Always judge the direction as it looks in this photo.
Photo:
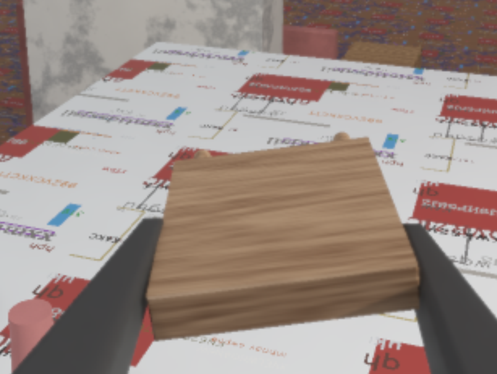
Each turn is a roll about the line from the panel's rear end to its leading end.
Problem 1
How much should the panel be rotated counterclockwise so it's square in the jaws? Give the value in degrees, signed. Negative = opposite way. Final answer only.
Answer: -8
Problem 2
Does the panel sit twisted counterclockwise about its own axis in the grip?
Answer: Yes
